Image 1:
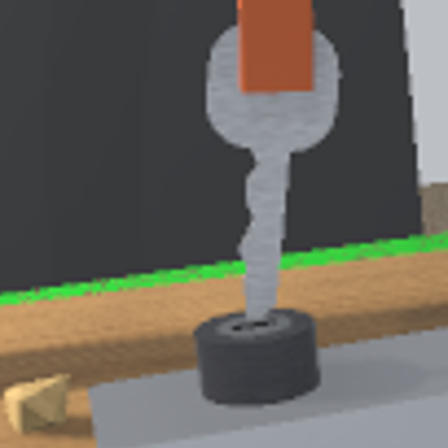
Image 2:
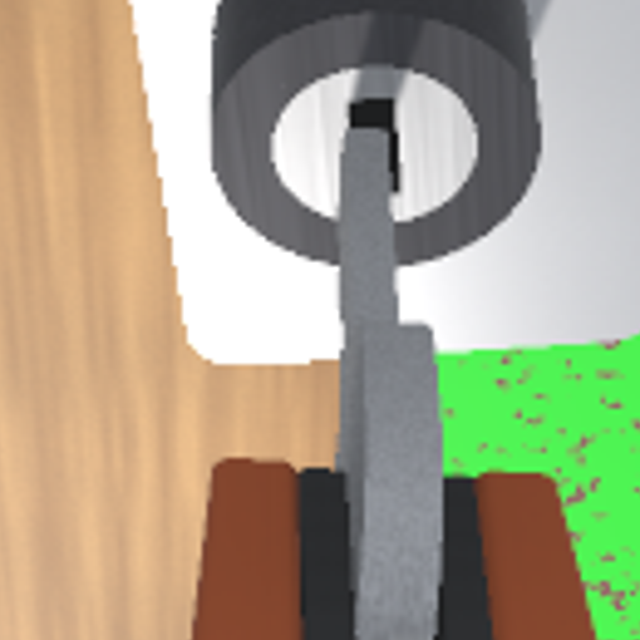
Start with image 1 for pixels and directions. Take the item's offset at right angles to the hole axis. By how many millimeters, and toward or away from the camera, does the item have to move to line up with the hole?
1.0 mm toward the camera.
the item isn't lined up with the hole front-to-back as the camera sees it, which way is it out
back, away from the camera
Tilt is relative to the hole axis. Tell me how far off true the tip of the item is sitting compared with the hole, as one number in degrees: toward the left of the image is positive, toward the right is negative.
11°
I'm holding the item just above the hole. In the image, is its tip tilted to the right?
No
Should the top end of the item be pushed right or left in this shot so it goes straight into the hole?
Left.
